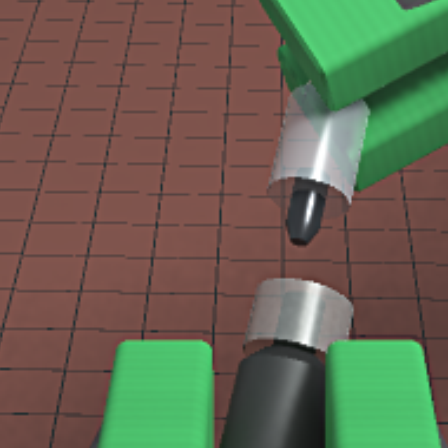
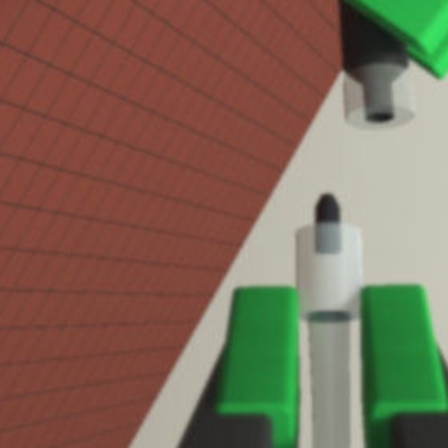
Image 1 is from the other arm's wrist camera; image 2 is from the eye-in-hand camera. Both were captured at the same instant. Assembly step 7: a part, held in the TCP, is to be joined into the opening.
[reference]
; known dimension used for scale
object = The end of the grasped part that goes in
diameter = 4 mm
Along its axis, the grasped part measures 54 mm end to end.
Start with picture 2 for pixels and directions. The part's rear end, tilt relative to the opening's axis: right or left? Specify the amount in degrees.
Left, 2°
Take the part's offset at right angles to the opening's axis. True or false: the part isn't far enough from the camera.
False
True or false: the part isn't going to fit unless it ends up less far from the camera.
True
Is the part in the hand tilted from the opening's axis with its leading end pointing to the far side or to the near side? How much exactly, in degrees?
Near side, 1°
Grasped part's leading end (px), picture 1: (298, 242)
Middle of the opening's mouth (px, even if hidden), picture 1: (304, 299)
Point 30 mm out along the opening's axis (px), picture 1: (357, 58)
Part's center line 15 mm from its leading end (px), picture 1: (323, 129)
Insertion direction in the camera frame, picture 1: [-0.21, 0.83, -0.52]
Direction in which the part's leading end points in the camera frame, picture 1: [-0.21, 0.81, -0.55]
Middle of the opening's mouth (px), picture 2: (379, 117)
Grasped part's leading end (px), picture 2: (327, 195)
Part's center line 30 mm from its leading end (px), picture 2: (330, 400)
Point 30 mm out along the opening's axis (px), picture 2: (394, 316)
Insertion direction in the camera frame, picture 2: [-0.04, -0.90, 0.43]
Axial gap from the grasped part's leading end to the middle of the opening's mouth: 10 mm
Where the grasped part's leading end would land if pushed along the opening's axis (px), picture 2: (323, 130)
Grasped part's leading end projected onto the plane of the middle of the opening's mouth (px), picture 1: (279, 327)
